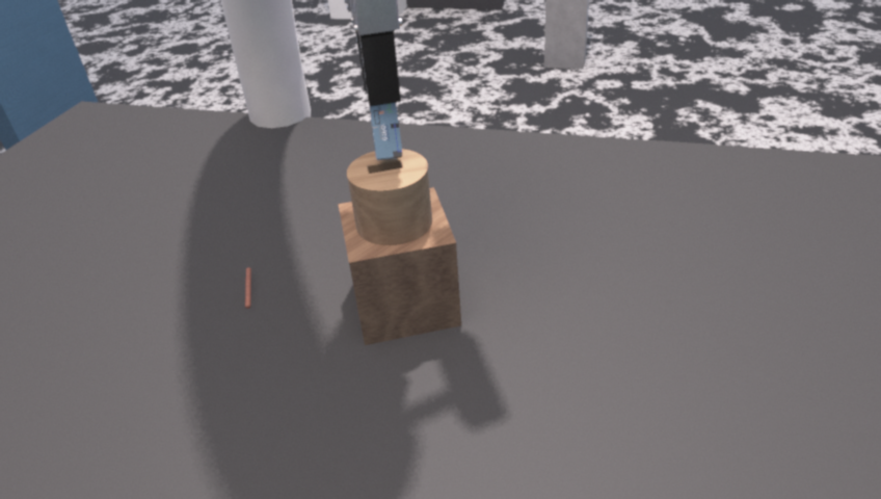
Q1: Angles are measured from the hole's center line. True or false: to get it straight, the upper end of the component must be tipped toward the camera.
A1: True
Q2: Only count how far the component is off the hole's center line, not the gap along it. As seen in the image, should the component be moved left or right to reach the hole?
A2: Left
